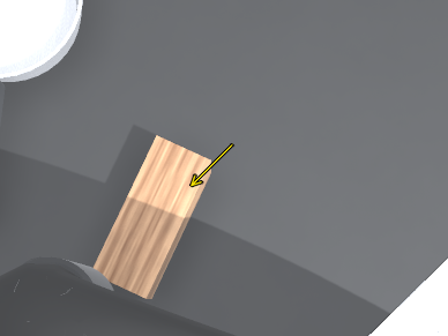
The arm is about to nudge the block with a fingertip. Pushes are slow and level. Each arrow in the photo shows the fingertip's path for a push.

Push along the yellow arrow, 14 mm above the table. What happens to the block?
It slides along with almost no turn.
